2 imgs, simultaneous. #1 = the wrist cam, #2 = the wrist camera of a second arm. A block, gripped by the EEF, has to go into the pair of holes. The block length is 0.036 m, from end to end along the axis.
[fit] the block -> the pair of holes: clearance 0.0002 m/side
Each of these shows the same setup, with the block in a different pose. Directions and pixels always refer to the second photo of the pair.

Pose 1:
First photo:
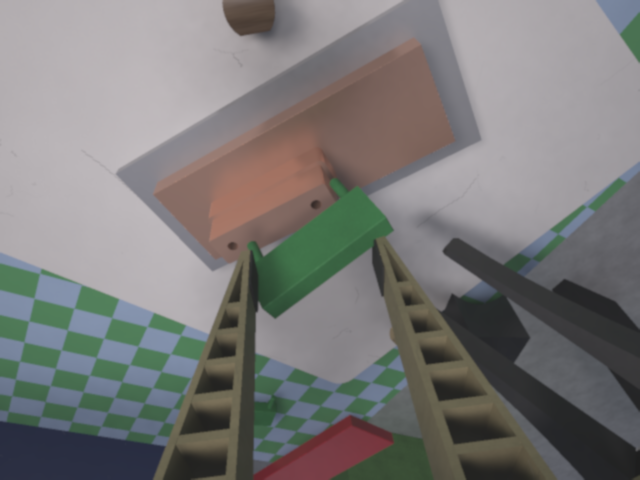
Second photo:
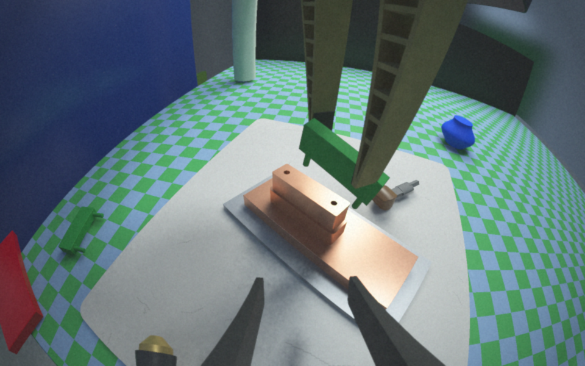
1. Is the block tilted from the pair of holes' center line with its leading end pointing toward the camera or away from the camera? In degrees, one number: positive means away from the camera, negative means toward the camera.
16.3

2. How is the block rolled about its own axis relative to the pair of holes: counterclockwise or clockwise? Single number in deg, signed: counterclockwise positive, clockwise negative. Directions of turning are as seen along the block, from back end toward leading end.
1.6

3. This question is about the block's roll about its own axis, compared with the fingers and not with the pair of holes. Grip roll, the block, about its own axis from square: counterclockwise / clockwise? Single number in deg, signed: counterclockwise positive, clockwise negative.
24.8

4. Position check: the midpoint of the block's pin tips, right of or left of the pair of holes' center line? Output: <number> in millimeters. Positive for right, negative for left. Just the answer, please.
13

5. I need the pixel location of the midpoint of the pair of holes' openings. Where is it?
(309, 186)

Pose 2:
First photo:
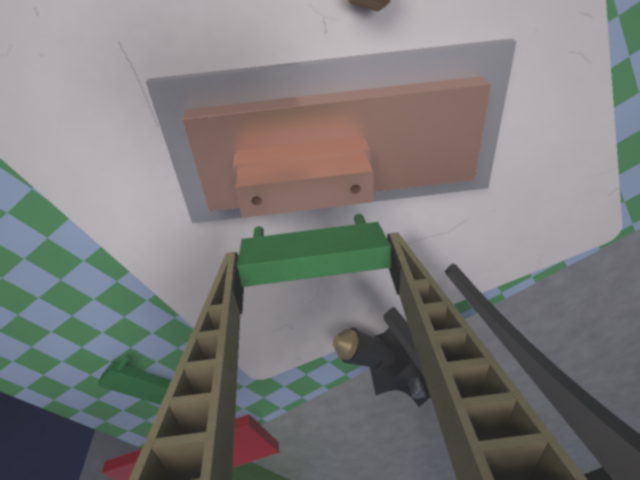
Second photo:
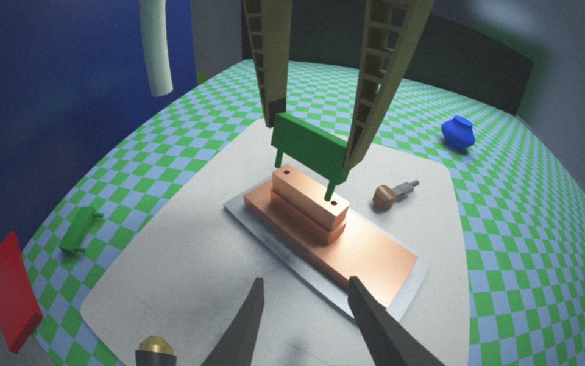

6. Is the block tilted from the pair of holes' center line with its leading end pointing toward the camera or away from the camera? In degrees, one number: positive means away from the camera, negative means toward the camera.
-8.9

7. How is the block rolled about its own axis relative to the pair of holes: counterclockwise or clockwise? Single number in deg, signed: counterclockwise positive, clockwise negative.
0.0

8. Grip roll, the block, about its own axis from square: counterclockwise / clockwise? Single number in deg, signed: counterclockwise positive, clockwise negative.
0.1

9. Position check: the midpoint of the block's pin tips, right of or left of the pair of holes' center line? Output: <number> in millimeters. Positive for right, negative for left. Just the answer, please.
-6

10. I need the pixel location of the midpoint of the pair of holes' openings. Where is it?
(309, 186)

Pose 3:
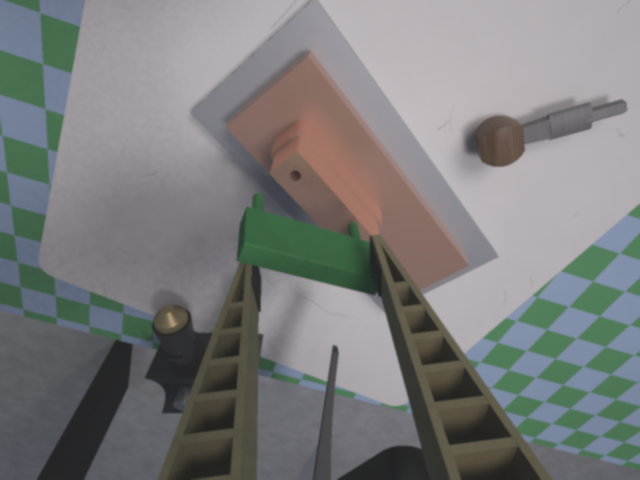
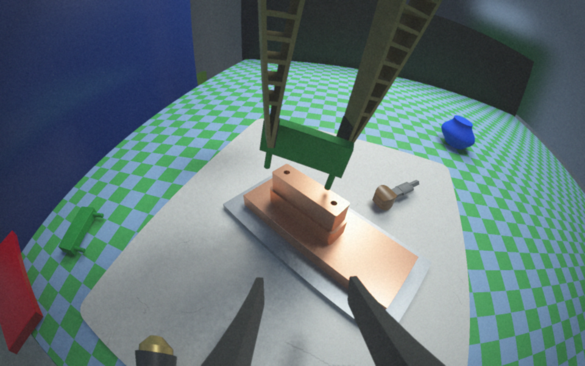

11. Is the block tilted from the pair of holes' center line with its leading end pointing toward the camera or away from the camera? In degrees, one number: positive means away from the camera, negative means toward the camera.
1.0

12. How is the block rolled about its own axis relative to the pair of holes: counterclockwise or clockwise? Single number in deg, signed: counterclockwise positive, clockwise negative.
27.5

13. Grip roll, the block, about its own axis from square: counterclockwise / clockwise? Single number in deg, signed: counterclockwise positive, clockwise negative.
-28.1

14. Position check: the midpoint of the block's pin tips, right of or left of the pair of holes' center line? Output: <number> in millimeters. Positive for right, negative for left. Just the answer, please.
-9

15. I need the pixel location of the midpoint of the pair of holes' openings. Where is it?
(309, 186)

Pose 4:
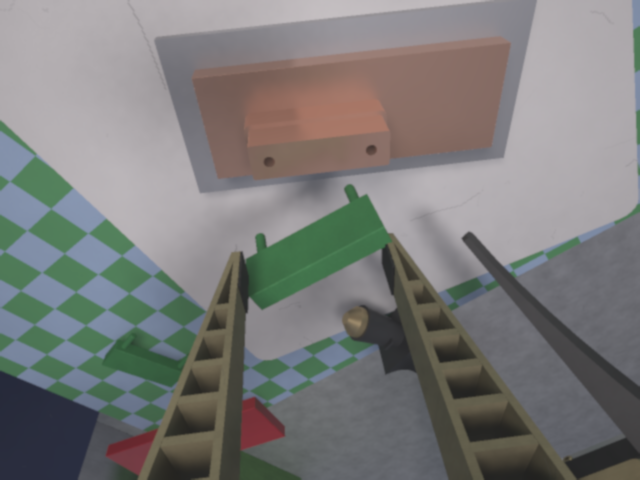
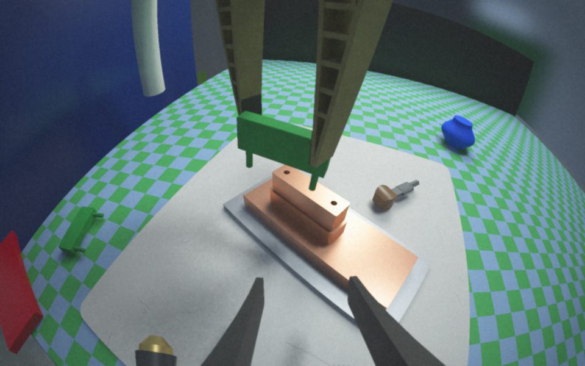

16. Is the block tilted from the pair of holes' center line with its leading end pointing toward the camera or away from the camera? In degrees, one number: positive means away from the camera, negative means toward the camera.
3.5

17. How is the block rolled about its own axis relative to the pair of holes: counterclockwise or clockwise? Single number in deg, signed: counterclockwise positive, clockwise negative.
22.5

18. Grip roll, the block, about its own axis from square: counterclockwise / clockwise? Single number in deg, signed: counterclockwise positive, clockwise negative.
22.6

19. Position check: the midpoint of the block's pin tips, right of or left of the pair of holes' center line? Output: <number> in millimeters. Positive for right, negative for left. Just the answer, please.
-19

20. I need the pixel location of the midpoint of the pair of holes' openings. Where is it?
(309, 186)
